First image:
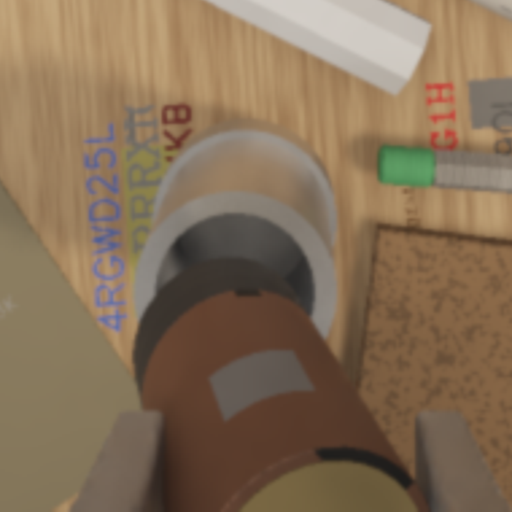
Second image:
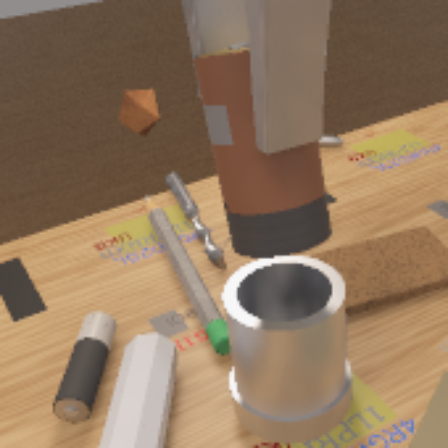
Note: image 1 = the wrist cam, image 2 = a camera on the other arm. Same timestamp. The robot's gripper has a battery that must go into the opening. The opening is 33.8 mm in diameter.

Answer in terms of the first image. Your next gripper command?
Swing the battery's rear end 16° left, pivoting on its tip. Move the battery 0.0014 m right. Then guide it straight in.

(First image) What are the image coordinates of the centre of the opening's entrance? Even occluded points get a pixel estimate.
[235, 292]

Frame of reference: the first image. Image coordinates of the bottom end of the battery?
[220, 343]

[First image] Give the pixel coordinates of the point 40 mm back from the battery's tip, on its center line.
[275, 476]

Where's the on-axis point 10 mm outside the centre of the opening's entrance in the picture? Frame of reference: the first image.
[232, 314]

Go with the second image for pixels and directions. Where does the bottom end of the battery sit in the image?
[282, 239]

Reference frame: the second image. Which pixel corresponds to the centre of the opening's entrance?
[284, 290]

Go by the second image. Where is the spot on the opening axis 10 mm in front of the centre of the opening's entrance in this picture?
[282, 267]

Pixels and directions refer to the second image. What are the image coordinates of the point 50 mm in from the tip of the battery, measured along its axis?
[254, 85]

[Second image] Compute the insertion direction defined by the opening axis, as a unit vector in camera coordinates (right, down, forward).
[0.03, 0.81, 0.58]

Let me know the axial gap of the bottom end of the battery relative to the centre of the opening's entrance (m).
0.0221 m

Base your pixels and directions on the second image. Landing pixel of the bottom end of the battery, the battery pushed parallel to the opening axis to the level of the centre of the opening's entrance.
[286, 292]

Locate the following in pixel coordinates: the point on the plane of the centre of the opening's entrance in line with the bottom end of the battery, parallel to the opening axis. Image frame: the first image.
[228, 292]

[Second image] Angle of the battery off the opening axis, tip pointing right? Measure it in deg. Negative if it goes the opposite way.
6

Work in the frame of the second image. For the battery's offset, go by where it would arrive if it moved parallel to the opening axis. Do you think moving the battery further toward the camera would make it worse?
Yes
